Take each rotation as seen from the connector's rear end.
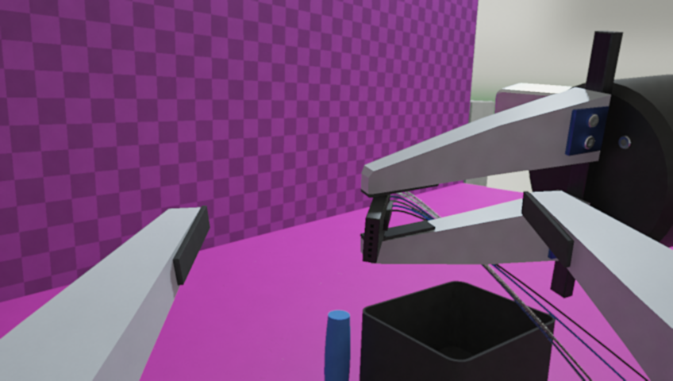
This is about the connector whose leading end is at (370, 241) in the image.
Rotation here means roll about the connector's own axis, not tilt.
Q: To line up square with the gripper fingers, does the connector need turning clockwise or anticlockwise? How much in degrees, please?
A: Clockwise, 3°
